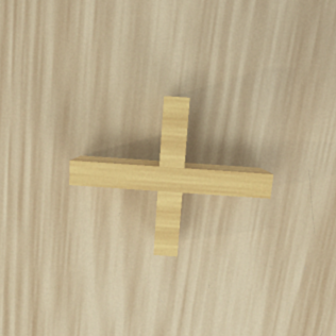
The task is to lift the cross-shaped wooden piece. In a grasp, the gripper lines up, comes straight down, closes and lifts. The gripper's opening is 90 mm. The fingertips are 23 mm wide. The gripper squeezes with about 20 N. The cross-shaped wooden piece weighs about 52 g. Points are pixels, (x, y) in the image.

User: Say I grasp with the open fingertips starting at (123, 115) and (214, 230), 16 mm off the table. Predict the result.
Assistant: It's held firmly, and lifts cleanly.
